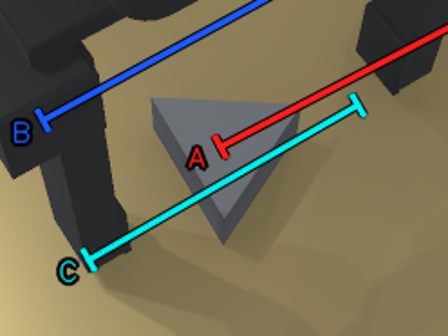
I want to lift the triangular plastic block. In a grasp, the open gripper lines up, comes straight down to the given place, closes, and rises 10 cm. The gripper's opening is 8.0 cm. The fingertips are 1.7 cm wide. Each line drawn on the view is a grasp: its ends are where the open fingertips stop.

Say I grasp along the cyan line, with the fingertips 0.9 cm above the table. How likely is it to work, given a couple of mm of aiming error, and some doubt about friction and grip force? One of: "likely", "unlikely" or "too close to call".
likely
